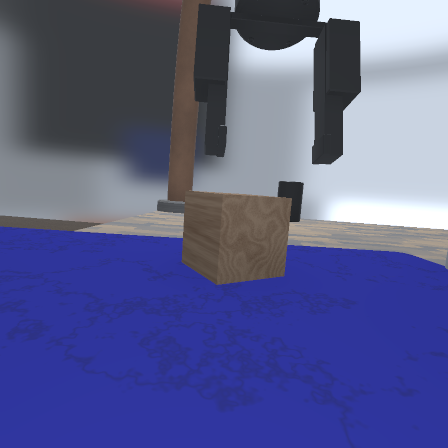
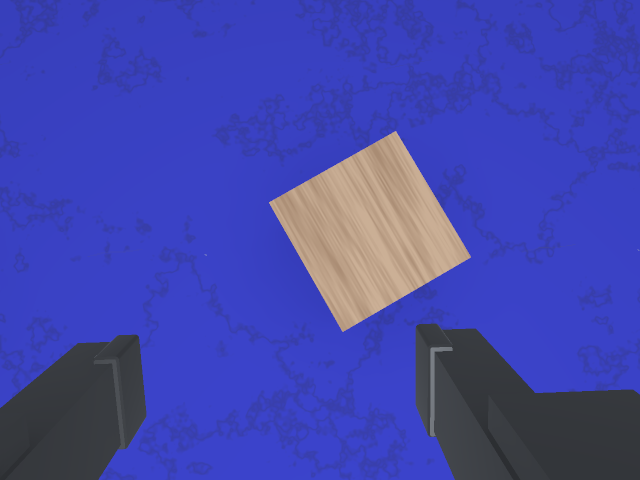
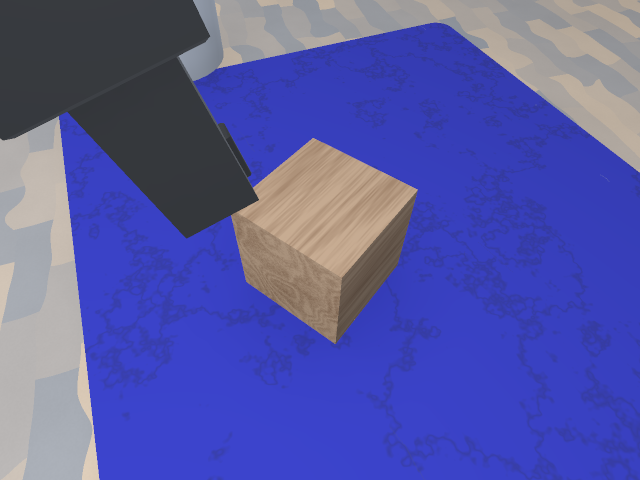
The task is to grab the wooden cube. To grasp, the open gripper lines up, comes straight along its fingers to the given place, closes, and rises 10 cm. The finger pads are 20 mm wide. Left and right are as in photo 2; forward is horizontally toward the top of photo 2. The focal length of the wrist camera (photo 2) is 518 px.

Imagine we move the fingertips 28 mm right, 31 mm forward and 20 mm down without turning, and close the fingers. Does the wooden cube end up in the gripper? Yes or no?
No

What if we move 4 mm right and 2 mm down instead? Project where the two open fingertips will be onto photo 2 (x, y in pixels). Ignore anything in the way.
(162, 376) and (429, 366)

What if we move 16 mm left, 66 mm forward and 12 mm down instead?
(110, 139) and (351, 132)
